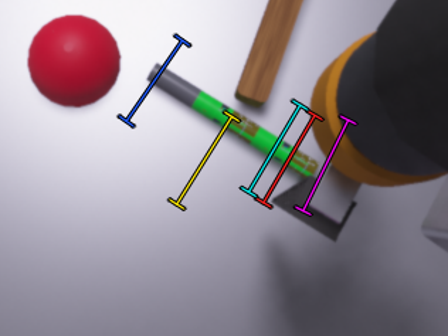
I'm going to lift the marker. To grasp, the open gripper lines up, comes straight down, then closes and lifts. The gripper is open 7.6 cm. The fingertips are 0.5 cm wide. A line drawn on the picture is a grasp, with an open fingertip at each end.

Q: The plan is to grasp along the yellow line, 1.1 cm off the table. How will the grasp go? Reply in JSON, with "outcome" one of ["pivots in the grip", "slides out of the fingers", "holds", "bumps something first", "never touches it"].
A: {"outcome": "bumps something first"}
